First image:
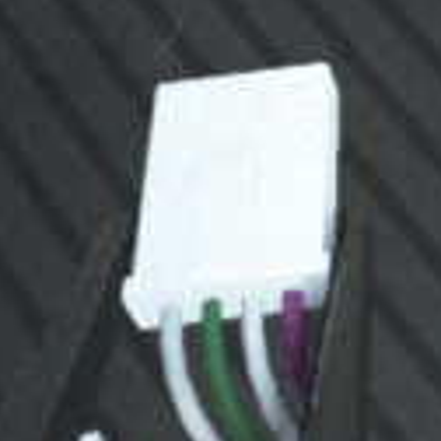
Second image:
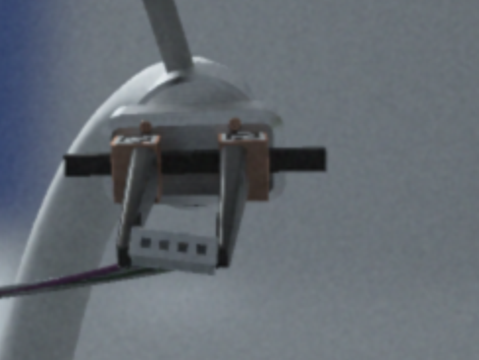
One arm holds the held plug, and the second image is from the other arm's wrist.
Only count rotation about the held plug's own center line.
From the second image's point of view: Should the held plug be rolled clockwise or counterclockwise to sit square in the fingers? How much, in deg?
Counterclockwise, 7 degrees
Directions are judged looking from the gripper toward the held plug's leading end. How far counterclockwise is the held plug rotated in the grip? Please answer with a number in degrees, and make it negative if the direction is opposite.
7
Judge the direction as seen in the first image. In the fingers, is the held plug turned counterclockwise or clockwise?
Counterclockwise
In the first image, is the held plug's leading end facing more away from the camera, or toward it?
Away
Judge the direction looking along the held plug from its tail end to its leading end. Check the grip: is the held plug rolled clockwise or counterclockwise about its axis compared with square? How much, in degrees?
Counterclockwise, 7 degrees
